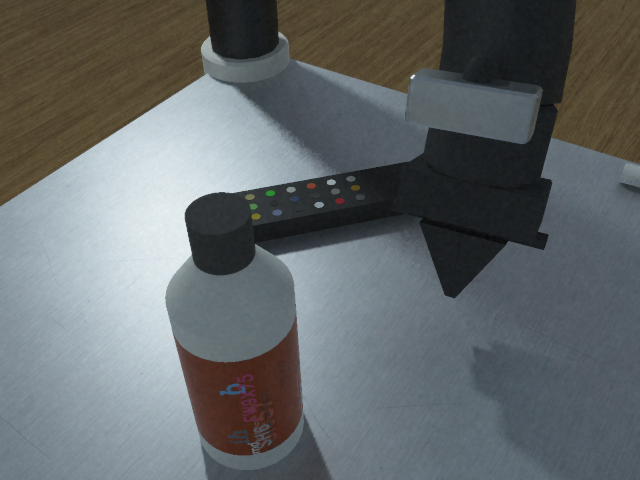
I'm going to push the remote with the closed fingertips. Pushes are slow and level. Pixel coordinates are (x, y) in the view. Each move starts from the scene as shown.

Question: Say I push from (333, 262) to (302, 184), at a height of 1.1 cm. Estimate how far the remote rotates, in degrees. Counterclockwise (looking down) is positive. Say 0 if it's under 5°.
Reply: -36

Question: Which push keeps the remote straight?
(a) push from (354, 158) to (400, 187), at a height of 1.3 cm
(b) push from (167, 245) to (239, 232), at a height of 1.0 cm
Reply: (b)

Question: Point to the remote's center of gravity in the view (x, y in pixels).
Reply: (330, 201)

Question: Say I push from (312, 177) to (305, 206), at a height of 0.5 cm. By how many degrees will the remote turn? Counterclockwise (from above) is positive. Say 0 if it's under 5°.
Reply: 17

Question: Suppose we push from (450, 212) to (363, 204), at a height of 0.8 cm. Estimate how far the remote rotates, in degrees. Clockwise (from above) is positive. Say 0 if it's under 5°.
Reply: -18

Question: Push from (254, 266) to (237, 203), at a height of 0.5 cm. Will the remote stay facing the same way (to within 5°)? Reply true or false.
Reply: false

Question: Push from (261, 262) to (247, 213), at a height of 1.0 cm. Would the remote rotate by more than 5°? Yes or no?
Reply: Yes

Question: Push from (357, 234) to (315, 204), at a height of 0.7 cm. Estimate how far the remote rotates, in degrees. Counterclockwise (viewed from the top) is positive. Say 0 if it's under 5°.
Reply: -14

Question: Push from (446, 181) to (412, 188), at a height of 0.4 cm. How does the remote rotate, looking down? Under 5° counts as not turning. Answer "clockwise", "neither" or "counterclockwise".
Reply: neither
